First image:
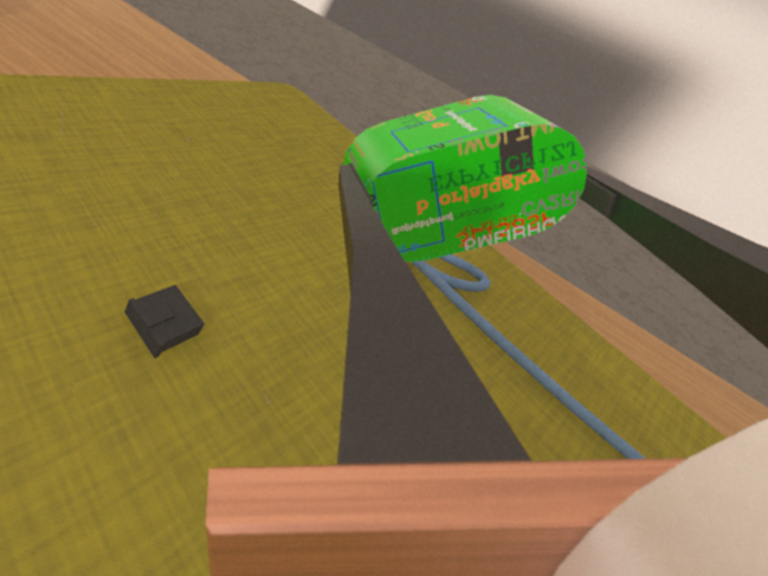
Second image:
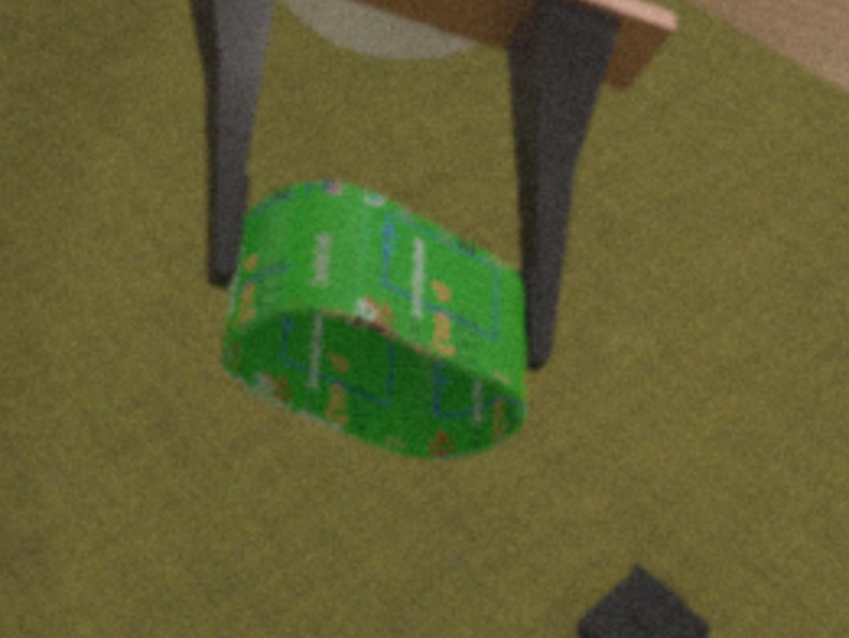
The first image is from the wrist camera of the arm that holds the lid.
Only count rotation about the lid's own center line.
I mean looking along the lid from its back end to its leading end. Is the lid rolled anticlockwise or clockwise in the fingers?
anticlockwise

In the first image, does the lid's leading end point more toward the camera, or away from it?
away
